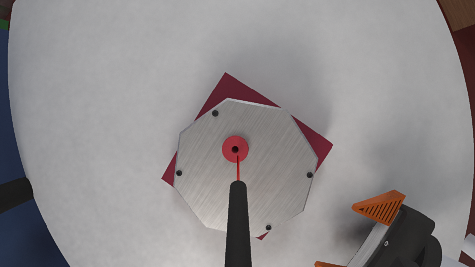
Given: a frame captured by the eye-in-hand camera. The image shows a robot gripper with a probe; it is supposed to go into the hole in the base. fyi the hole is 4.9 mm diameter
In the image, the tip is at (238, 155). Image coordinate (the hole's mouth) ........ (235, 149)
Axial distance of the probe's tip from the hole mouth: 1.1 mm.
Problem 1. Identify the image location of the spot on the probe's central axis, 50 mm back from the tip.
(238, 199)
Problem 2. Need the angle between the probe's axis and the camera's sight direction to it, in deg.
23°
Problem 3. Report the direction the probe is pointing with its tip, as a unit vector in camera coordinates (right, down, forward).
[0.00, -0.29, 0.96]
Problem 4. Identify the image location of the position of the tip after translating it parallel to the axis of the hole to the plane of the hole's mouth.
(238, 154)
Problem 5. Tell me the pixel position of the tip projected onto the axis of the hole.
(234, 150)
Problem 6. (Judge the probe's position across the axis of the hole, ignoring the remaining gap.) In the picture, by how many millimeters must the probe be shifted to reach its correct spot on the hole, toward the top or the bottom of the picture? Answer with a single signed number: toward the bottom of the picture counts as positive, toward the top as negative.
-4 mm
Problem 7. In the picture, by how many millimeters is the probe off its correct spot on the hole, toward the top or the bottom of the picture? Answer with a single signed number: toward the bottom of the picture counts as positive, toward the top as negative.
+4 mm
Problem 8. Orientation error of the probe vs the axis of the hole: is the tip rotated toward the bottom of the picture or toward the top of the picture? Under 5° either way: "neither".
up
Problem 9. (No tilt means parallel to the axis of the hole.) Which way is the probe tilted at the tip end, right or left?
Left
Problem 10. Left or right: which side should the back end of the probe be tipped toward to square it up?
Left
